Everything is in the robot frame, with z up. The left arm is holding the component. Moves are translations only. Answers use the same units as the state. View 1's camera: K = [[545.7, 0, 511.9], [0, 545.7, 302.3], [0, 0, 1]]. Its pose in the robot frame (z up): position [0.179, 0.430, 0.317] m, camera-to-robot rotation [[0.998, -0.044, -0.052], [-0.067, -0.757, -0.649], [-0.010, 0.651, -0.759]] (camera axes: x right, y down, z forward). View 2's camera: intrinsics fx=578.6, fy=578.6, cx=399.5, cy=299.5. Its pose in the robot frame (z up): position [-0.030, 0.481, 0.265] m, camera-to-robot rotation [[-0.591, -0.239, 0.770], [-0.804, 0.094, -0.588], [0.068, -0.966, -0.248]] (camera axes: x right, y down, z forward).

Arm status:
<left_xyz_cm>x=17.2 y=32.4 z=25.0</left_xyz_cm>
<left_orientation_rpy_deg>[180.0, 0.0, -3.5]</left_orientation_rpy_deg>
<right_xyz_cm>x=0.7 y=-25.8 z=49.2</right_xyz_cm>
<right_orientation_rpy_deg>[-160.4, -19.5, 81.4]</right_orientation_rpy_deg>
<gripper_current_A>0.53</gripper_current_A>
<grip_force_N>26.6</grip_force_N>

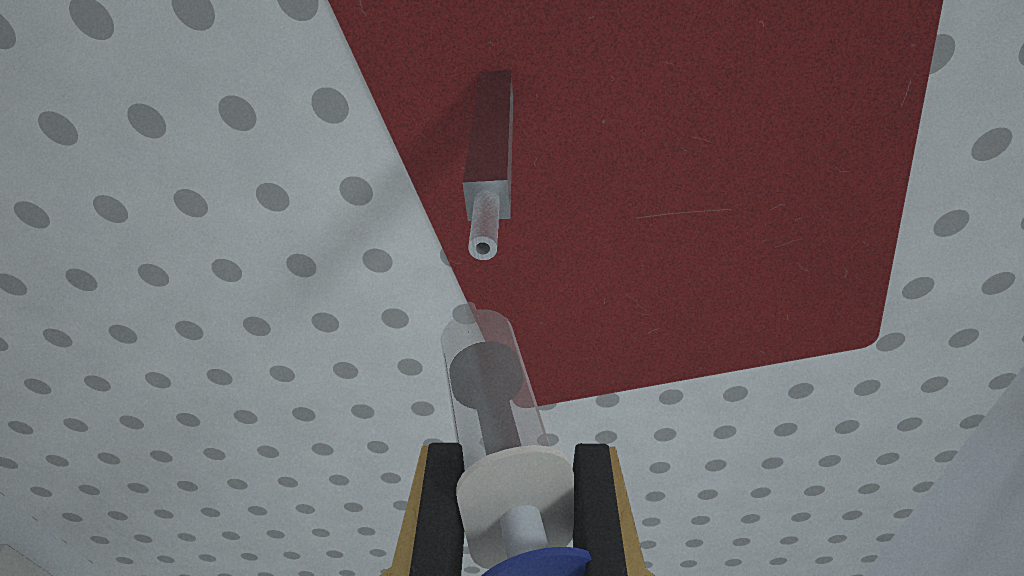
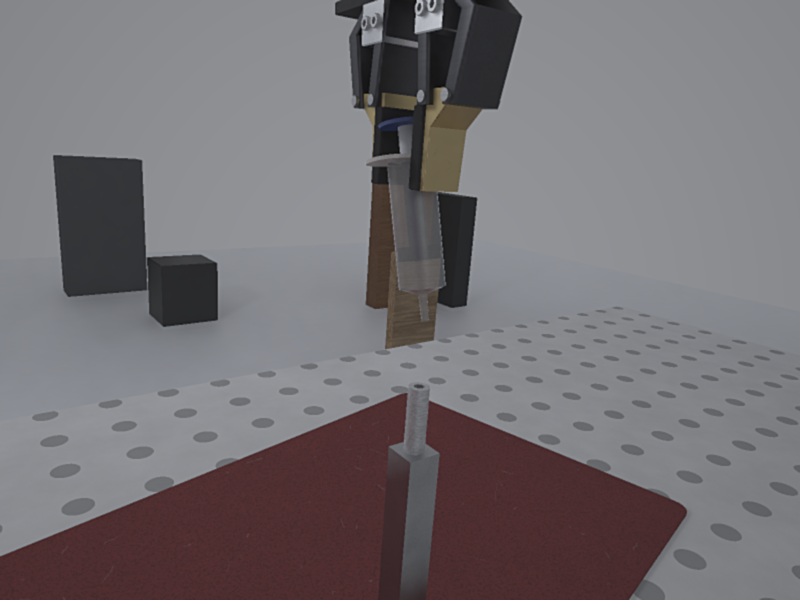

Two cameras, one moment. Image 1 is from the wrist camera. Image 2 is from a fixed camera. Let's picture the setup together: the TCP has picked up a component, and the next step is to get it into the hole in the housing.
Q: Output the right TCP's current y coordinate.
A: -25.8 cm
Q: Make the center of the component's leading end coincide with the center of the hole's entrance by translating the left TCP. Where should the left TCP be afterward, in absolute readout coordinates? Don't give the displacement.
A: x=17.4 y=32.3 z=21.8
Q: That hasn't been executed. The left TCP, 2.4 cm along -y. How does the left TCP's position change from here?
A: x=0.0 y=-2.4 z=0.0
